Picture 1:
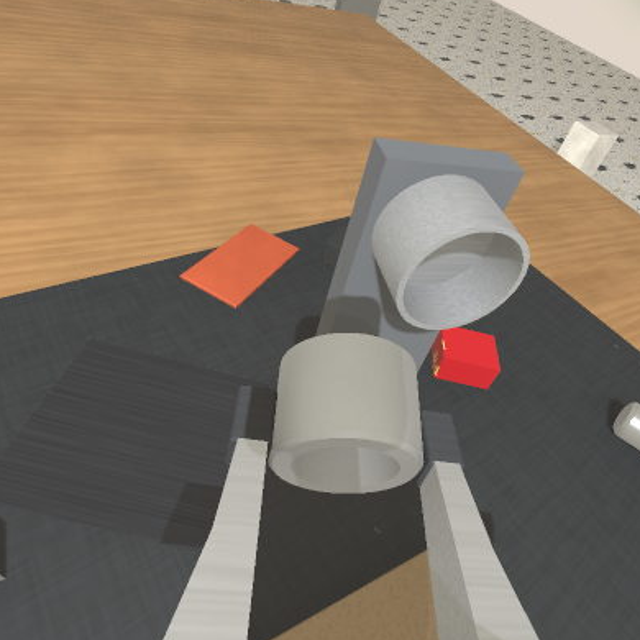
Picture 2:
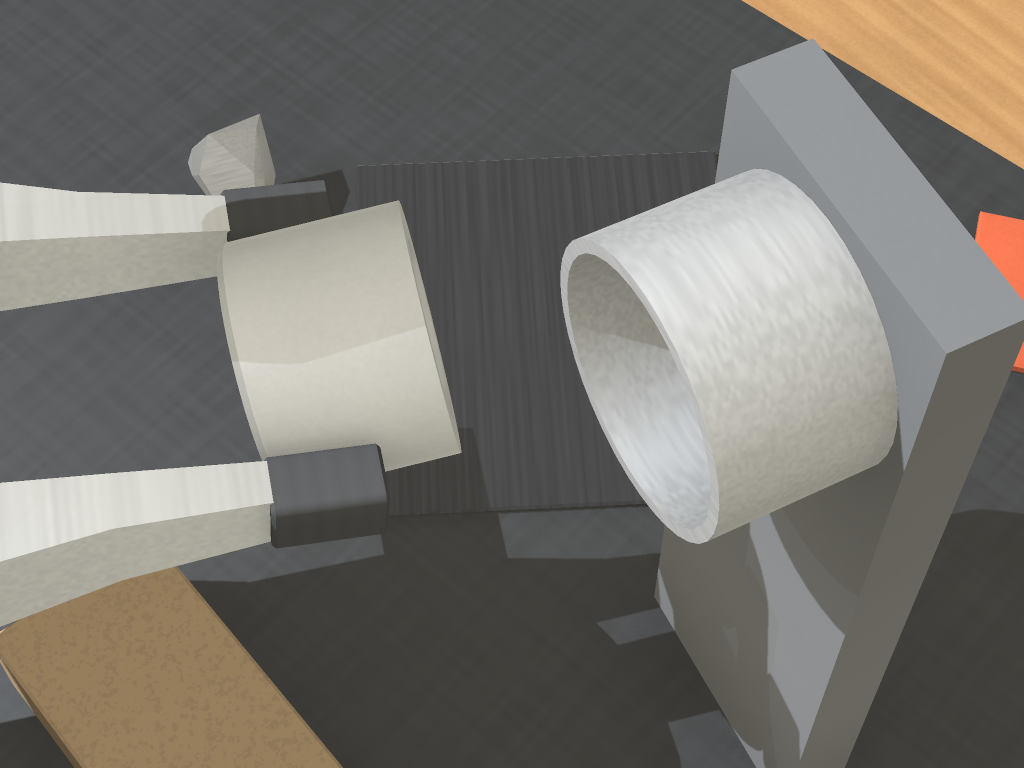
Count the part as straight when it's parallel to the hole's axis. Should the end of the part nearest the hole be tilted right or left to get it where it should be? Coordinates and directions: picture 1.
left

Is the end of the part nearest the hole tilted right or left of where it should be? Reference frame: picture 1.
right

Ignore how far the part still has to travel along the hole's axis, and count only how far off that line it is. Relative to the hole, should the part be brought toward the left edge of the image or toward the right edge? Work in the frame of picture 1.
It should be brought toward the right edge.

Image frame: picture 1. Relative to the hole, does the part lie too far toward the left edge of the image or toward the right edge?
It lies too far toward the left edge.
